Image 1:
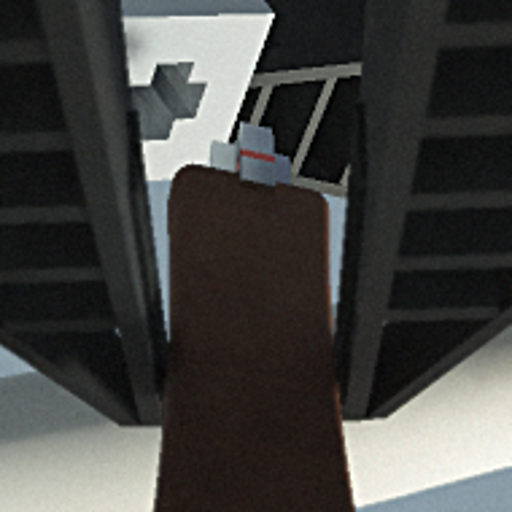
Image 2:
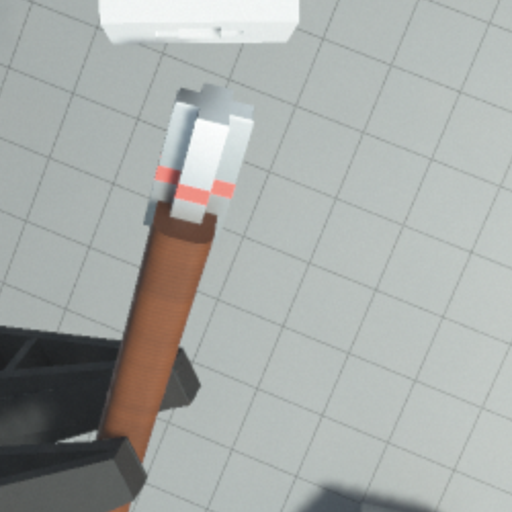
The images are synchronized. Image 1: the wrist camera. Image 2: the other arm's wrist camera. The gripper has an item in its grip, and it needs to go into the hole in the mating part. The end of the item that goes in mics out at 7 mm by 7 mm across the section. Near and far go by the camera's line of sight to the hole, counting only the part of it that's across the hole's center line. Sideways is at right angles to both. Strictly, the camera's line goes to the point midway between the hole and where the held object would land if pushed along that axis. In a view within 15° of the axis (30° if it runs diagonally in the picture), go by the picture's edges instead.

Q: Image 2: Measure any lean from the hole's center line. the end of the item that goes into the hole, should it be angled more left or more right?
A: left
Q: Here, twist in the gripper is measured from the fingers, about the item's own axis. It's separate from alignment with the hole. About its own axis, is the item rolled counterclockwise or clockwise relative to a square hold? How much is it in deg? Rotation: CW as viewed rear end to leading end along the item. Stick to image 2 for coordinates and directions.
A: clockwise, 14.8 degrees
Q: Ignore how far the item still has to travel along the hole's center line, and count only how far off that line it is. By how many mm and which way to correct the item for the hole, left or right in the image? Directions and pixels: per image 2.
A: 1.4 mm left
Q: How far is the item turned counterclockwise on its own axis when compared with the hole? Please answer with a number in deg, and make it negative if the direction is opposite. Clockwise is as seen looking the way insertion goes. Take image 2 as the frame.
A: 1.2
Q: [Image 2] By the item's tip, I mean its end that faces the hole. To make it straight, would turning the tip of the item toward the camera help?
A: No
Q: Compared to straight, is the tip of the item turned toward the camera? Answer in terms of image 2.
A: Yes
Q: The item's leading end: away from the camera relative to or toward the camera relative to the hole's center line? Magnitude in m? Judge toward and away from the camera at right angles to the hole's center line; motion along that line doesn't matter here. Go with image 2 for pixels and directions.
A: toward, 0.0056 m
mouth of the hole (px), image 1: (162, 102)
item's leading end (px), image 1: (247, 163)
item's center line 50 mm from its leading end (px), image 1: (253, 444)
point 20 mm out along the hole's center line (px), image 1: (268, 258)
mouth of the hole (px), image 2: (199, 33)
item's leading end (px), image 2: (216, 103)
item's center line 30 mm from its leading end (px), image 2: (143, 360)
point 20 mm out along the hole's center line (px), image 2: (200, 251)
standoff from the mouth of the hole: 0.0068 m
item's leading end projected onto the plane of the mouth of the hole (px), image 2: (215, 25)
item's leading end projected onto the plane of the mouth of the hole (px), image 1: (212, 113)
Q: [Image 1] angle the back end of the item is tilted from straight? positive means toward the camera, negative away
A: +33.7°
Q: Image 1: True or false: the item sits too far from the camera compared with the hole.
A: True
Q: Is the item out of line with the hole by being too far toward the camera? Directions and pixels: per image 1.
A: No
